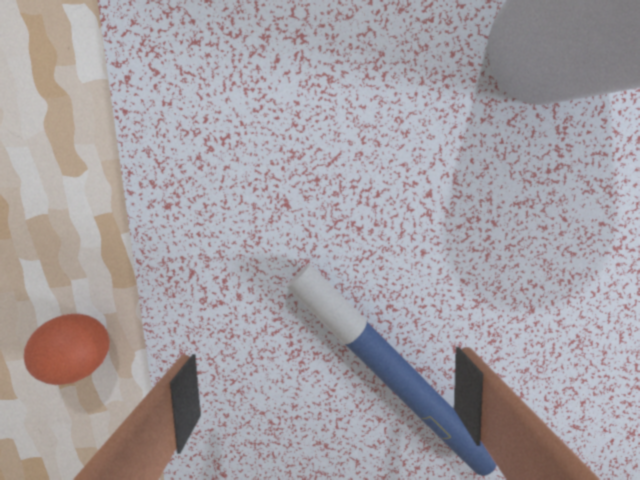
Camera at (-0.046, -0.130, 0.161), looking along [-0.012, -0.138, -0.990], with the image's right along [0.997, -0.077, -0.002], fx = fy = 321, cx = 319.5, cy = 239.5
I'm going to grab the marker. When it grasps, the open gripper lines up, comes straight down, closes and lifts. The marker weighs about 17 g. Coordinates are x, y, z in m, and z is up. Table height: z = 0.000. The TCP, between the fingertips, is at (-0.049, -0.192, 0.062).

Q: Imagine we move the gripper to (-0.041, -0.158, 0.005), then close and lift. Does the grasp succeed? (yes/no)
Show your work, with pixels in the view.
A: Open fingertips: (248, 254) and (421, 249)
Their height above the table: 0.005 m
Way in: clear.
The fingers overlap it by 0.011 m from their tips.
They only catch its edge, so the first finger pushes it aside.
Answer: no

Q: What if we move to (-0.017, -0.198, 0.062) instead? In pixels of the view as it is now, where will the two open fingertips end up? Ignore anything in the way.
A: (296, 396) and (551, 389)

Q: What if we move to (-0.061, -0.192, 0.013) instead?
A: (211, 328) and (387, 323)
